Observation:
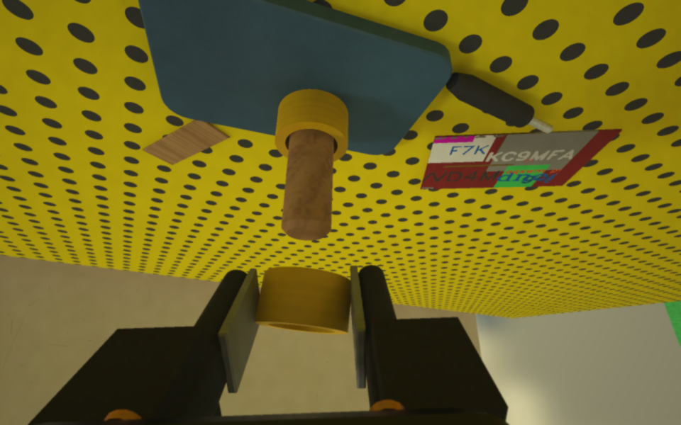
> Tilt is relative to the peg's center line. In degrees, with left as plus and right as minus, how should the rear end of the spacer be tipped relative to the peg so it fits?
-5°
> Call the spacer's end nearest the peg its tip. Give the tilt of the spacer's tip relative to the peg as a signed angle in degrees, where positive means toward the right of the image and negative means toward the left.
+5°
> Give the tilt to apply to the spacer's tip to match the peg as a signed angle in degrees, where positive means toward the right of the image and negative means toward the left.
-5°
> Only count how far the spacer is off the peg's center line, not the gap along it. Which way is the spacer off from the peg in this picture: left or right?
right
